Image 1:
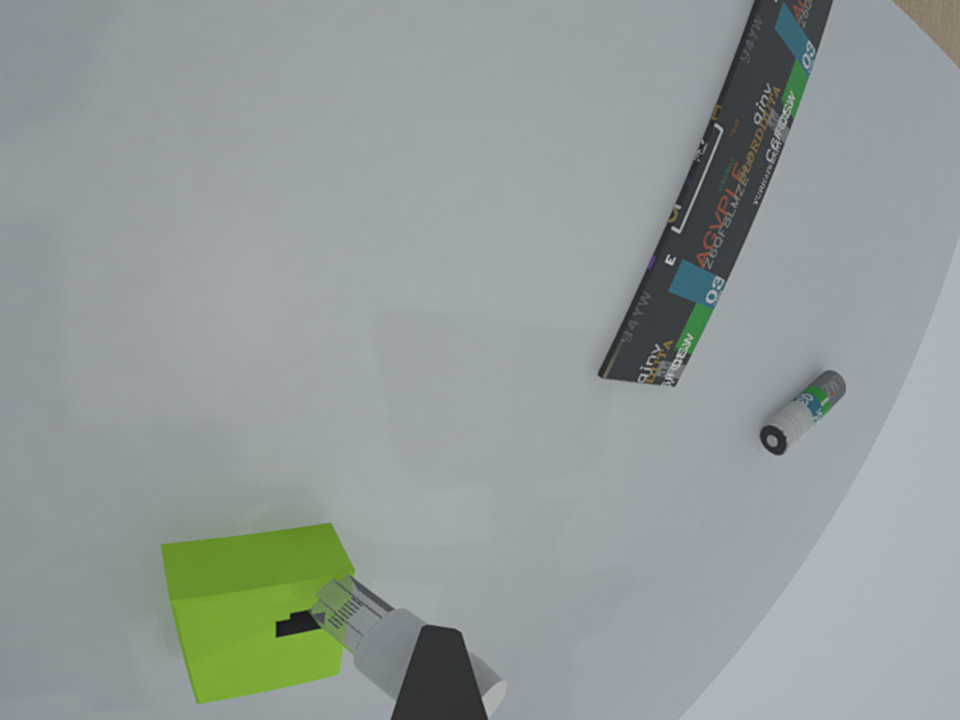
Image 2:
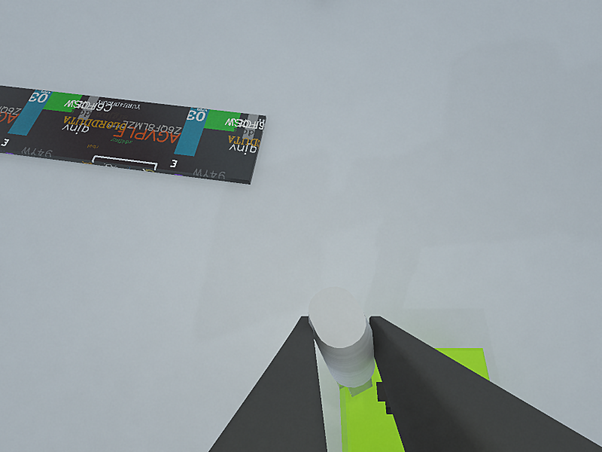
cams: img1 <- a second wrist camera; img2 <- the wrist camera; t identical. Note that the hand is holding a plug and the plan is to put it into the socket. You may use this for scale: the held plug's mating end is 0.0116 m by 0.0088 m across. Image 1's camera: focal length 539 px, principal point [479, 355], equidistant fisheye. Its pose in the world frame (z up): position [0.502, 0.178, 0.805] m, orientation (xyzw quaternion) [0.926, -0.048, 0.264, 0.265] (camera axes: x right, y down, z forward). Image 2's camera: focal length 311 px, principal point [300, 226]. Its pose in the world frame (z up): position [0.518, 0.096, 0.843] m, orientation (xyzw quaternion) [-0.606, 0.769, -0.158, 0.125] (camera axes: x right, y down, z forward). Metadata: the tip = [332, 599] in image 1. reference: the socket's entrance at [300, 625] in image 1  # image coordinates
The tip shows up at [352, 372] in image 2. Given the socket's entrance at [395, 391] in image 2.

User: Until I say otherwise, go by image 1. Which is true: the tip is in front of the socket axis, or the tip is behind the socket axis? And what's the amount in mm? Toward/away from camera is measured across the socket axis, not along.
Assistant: 11.2 mm in front
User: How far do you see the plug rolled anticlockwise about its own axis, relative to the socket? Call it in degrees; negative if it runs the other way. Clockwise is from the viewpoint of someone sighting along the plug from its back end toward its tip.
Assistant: 24
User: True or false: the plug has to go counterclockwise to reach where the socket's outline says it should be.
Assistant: False.
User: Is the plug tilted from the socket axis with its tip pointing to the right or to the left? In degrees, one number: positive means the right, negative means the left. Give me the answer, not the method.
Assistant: -20
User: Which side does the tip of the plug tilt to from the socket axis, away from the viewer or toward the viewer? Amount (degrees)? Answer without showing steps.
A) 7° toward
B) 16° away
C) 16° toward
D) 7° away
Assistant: D
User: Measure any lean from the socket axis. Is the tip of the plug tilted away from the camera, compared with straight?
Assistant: Yes
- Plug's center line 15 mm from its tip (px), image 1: [381, 638]
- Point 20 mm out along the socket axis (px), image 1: [332, 698]
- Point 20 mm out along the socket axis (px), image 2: [418, 399]
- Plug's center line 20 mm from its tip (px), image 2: [345, 349]
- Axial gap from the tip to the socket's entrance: 4.0 mm
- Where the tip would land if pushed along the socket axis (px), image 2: [350, 372]
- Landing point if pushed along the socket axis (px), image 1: [326, 585]
